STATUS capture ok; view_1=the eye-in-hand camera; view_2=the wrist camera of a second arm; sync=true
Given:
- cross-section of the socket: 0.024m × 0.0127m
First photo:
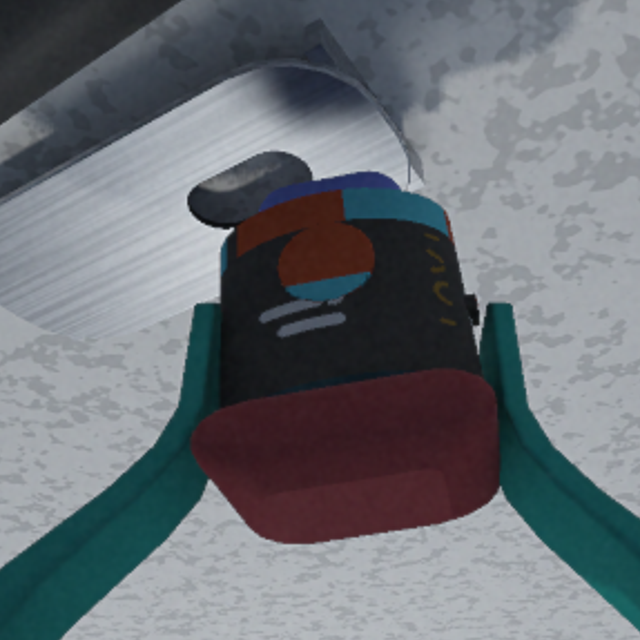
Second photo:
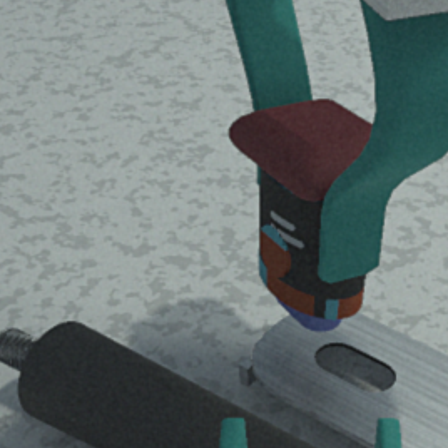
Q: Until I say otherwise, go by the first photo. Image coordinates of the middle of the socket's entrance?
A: [249, 191]
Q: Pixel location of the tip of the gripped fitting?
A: [330, 202]
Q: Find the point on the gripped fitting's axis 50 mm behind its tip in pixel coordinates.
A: [362, 503]
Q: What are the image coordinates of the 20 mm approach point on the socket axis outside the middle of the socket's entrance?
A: [244, 280]
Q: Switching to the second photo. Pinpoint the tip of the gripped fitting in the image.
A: [307, 308]
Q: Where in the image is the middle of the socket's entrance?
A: [355, 366]
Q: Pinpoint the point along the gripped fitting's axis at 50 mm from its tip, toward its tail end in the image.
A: [320, 123]
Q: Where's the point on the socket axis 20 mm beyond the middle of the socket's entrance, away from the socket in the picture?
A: [361, 308]
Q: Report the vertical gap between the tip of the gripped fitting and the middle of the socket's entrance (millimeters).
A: 11.7 mm
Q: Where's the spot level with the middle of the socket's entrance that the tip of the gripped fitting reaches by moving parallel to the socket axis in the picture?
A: [306, 341]
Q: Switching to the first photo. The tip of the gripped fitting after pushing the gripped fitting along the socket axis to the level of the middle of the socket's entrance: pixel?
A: [328, 153]
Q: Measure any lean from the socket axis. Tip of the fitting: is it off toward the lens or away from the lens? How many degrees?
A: Toward the lens, 2°
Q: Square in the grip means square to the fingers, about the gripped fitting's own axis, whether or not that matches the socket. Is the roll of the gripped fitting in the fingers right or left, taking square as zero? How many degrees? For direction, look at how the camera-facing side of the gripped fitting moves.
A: Left, 10°
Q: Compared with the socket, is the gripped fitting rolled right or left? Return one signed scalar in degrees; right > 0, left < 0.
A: +21
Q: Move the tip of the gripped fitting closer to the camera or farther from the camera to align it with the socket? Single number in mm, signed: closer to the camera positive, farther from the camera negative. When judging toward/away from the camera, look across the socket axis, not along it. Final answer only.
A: -9.4
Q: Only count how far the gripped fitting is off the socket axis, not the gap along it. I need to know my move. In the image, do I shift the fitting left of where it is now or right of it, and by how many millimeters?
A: Left of it, 13.4 mm
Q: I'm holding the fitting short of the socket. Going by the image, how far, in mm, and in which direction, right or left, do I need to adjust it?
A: 13.4 mm, left
